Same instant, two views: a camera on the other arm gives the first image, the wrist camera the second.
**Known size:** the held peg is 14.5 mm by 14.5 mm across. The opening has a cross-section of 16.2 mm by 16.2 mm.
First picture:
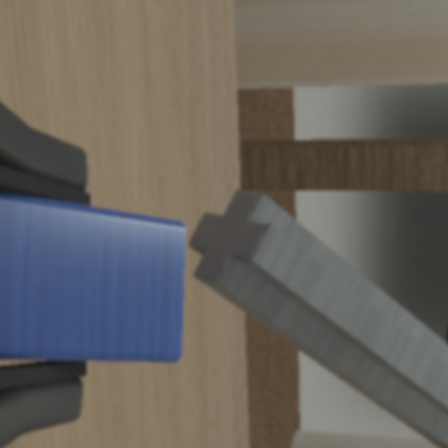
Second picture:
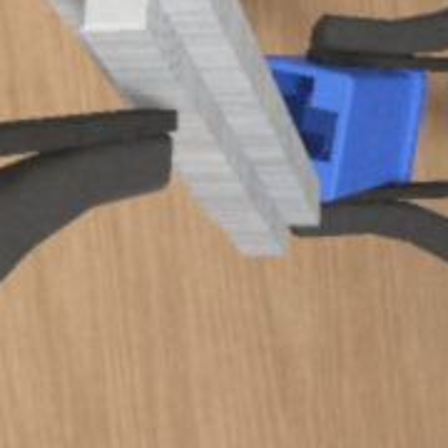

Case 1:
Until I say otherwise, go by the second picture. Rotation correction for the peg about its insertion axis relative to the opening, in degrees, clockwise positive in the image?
+13.7

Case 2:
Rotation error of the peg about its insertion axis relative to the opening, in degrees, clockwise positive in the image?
-13.7

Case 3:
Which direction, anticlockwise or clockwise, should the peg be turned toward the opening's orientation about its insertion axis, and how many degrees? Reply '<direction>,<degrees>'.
clockwise,13.7

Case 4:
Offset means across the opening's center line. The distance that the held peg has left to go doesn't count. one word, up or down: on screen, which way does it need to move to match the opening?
up

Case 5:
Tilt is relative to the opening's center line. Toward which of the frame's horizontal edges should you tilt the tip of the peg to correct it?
Toward the top edge

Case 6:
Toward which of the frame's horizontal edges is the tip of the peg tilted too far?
Toward the bottom edge

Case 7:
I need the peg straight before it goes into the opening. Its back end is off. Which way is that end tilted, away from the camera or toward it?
Toward the camera.

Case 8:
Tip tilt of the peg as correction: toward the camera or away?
As correction, the tip should be tilted 14.1° toward the camera.
